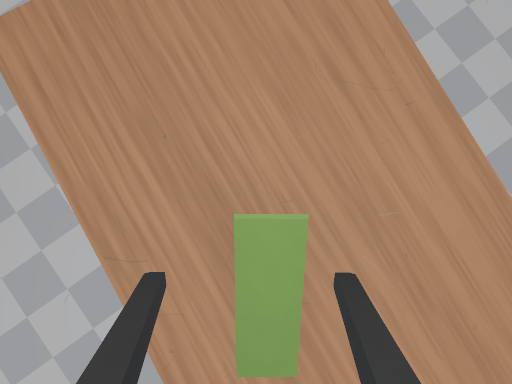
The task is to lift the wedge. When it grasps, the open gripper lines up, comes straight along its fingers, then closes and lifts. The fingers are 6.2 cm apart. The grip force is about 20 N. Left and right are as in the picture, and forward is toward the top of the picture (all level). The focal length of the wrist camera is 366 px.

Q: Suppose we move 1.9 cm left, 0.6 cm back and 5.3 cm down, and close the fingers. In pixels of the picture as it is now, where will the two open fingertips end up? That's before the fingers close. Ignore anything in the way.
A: (151, 275) and (273, 275)

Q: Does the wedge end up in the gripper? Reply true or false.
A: false
